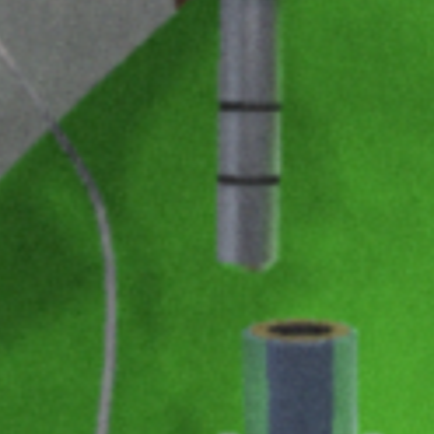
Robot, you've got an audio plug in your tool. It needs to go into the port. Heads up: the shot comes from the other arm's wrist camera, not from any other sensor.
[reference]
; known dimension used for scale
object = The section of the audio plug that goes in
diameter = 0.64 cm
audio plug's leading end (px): [247, 267]
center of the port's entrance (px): [300, 329]
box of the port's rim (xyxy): [266, 322, 333, 337]
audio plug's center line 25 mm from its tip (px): [251, 30]
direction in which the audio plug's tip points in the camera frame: [-0.03, 0.94, 0.34]
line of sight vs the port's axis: 78°
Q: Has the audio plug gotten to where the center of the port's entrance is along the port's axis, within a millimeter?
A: no
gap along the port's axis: 6.2 mm
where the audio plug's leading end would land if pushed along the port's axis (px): [247, 325]
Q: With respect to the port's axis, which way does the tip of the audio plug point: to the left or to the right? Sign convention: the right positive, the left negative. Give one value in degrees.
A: -1
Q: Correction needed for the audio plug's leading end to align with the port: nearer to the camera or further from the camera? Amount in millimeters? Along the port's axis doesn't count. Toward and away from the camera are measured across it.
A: nearer, 2.5 mm
